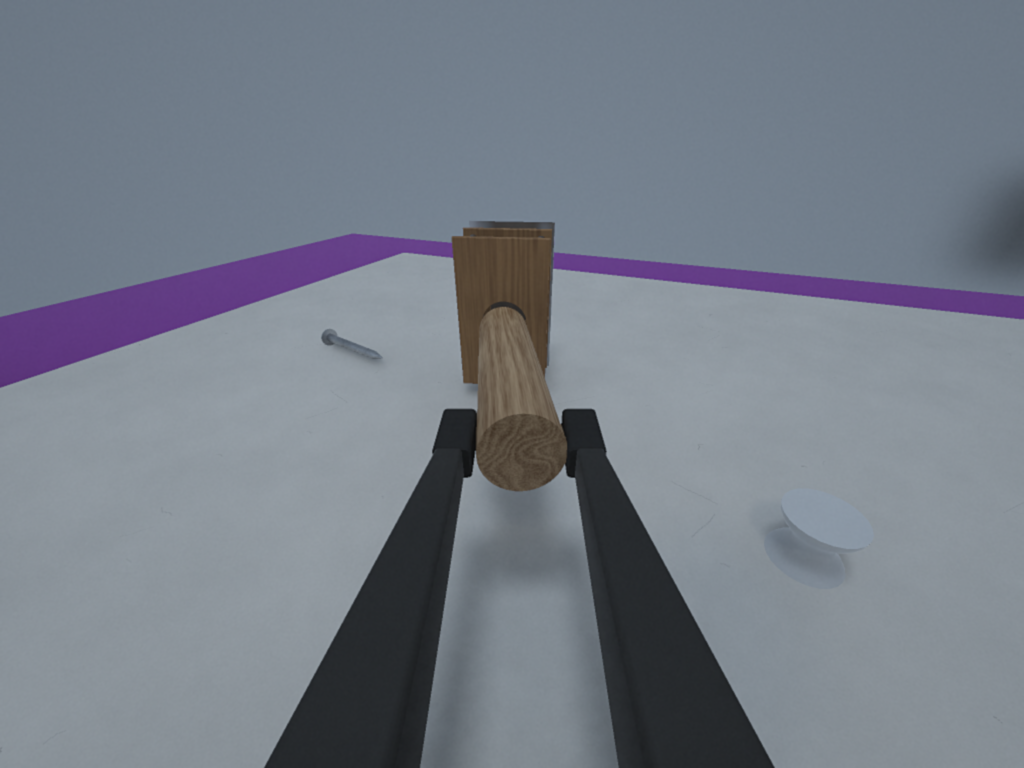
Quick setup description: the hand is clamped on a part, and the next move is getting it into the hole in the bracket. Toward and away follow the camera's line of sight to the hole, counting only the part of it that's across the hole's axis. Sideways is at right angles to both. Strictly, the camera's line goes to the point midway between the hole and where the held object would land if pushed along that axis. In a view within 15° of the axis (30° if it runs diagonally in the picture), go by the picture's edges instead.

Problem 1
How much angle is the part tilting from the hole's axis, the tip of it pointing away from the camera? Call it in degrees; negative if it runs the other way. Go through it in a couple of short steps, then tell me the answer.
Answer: Tip at (503,330)
50 mm back along its center line: (508,368)
If it were straight, that would be at (484,380)
The difference has a component of 18.2 px toward the camera
At about 2.25 px/mm, that's 18.2 / 2.25 = 8.1 mm
Its back end leans asin(8.1 / 50) = 9° that way, so its tip points away from the camera
Answer: 9
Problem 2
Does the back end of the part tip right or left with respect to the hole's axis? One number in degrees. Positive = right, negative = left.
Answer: 8
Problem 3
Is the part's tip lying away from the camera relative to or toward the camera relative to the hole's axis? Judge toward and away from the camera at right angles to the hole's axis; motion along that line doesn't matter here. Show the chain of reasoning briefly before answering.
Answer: Tip at (503,330), hole at (504,323)
Gap along the axis ≈ 14.3 mm
Pushed straight in, it lands at (507,319)
Its miss has a component of 4.0 px toward the camera
Scale that way ≈ 1.78 px/mm
Offset = 4.0 / 1.78 = 2.2 mm
Answer: Toward
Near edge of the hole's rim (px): (511,303)
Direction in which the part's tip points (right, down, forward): [-0.08, -0.42, 0.90]
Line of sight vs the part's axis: 17°
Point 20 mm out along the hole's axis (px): (498,338)
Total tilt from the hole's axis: 12°
